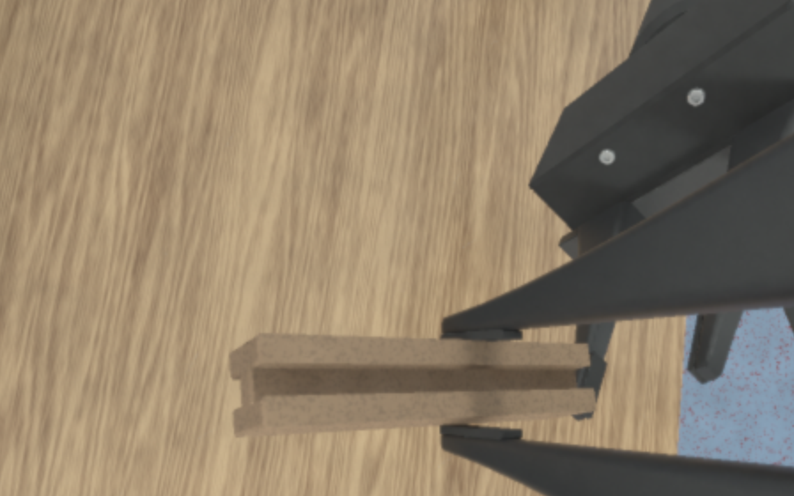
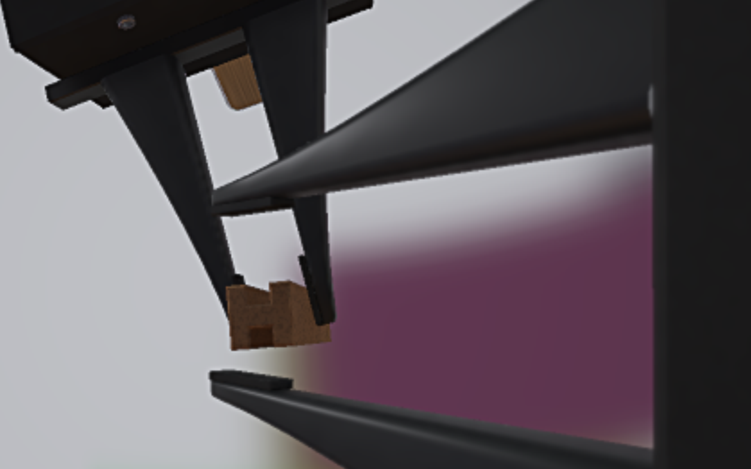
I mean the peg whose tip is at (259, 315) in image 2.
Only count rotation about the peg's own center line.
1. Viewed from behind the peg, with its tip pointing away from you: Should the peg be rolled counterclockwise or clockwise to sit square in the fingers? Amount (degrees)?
10 deg clockwise
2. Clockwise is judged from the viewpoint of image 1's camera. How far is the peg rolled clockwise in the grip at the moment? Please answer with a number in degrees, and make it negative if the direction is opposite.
-10
